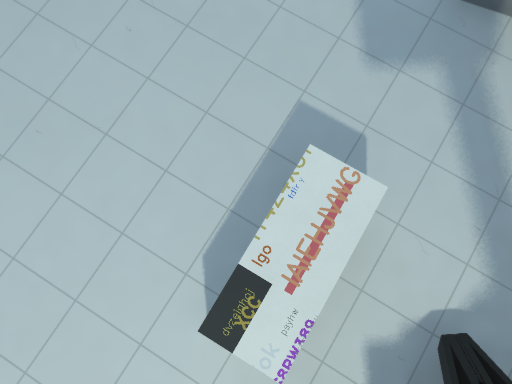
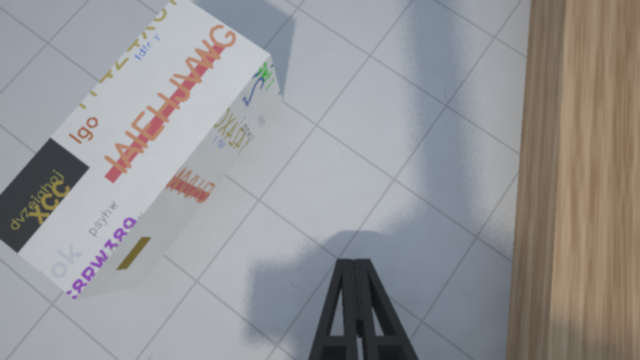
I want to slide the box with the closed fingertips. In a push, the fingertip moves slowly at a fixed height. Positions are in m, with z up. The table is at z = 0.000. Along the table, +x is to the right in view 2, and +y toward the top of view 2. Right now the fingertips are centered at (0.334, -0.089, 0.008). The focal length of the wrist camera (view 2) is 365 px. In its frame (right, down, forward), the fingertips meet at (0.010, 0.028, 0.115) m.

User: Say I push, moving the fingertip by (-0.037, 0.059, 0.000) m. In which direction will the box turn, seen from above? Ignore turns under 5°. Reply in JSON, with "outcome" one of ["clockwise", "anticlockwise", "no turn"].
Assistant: {"outcome": "anticlockwise"}

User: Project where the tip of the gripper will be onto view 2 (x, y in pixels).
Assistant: (243, 91)

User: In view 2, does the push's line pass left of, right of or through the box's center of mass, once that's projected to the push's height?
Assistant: Right of it
